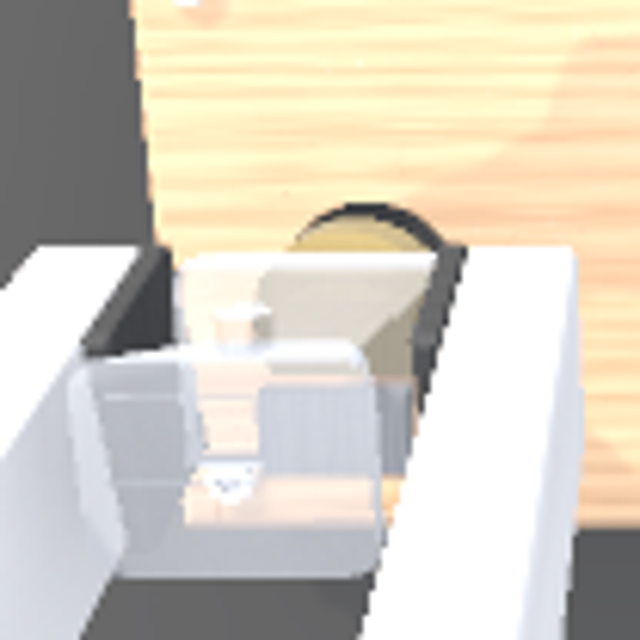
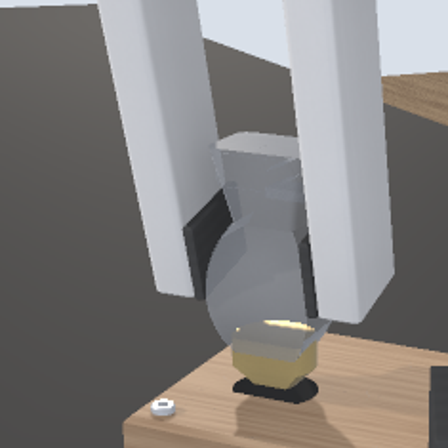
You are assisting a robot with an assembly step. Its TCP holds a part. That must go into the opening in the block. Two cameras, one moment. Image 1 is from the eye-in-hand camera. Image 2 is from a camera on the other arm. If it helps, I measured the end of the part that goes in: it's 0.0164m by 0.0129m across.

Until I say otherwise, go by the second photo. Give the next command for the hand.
It's lined up and straight, so push it straight in.
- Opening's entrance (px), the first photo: x=373, y=291
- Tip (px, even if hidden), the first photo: x=370, y=297
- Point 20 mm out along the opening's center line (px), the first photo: x=325, y=351
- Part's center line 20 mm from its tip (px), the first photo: x=320, y=357
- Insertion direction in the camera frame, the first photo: [0.00, -0.29, 0.96]
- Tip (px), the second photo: x=275, y=382
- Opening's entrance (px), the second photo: x=275, y=388
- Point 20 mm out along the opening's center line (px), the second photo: x=274, y=291
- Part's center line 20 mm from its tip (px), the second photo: x=273, y=283
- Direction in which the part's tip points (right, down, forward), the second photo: [-0.03, 0.89, 0.46]
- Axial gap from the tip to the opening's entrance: 1.5 mm
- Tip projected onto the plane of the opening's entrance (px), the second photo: x=275, y=389
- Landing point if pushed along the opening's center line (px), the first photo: x=373, y=293
